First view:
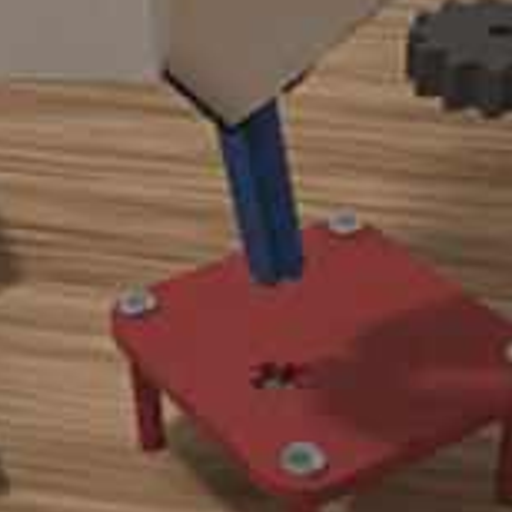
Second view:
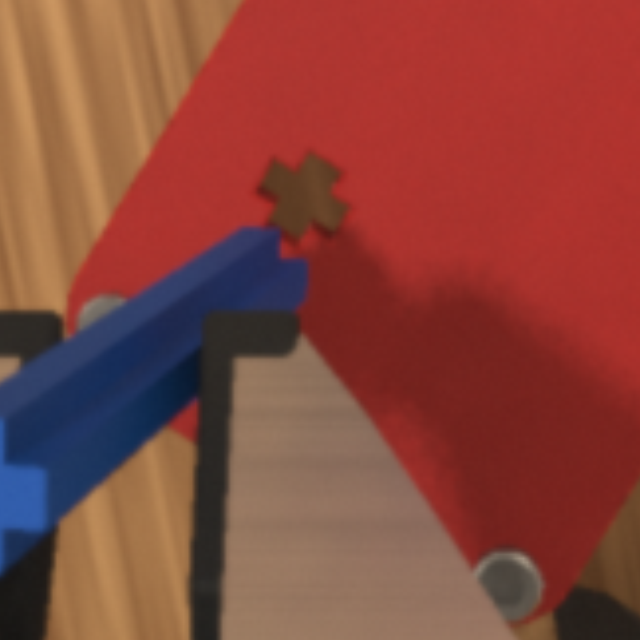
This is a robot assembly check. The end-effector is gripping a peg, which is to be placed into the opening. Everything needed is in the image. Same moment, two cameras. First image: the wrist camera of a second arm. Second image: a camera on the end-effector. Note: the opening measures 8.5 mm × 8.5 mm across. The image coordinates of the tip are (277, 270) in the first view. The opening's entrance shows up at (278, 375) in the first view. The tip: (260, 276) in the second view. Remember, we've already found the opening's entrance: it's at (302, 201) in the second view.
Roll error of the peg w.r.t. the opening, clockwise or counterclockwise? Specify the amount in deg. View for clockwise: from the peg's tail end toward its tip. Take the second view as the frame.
31.3° counterclockwise
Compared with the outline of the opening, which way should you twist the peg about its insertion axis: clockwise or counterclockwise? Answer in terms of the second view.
Twist it clockwise.
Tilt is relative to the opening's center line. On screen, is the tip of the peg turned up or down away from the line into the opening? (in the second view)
down
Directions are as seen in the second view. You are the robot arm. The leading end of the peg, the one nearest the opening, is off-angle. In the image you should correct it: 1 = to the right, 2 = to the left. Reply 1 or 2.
2
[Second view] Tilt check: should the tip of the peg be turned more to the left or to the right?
left
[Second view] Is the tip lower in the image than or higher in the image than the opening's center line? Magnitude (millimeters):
1.2 mm lower
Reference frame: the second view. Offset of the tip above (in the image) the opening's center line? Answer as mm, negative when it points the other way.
-1.2
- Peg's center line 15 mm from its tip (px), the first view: (260, 184)
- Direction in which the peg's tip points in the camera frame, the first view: [0.15, 0.66, 0.73]
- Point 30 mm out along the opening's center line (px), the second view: (270, 294)
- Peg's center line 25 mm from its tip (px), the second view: (174, 342)
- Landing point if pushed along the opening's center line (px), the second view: (284, 213)
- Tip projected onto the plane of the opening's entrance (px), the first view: (280, 384)
